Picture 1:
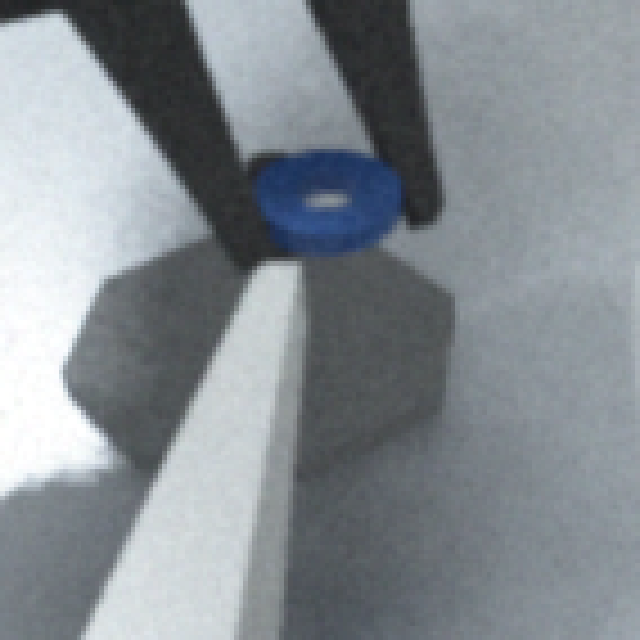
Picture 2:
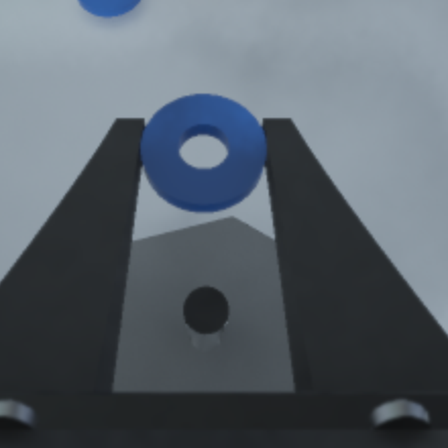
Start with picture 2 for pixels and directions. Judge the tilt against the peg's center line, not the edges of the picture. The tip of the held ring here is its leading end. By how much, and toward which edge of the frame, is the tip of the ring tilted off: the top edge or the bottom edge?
6° toward the bottom edge
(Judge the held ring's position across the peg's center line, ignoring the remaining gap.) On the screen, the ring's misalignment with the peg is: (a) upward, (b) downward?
(a) upward
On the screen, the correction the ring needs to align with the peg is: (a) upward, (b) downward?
(b) downward
